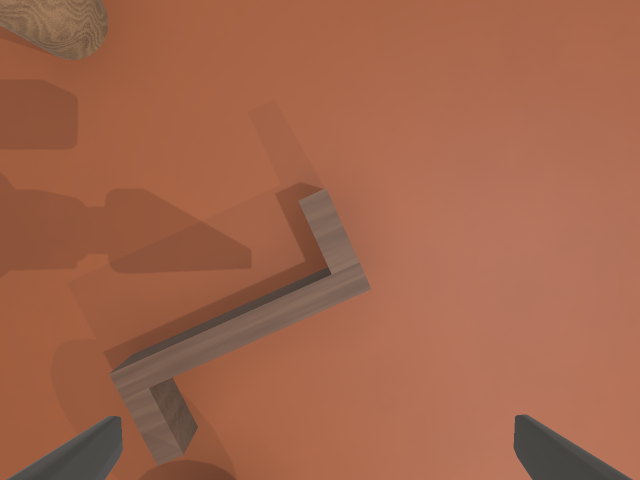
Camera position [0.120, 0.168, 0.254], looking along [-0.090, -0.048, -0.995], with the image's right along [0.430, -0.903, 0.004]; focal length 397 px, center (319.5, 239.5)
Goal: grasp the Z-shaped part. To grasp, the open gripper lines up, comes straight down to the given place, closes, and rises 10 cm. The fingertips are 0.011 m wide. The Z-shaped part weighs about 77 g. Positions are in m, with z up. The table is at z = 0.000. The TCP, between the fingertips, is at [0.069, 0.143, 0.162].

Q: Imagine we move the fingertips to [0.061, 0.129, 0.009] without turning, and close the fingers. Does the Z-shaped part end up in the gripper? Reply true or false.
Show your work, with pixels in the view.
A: Open fingertips: [257, 312] and [409, 311]
Their height above the table: 0.009 m
Way in: a finger hits the Z-shaped part at [251, 314].
Answer: false

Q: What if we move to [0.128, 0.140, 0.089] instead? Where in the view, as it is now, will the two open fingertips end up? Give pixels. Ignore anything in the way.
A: [269, 212] and [501, 212]

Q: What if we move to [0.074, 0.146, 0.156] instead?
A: [132, 401] and [502, 399]
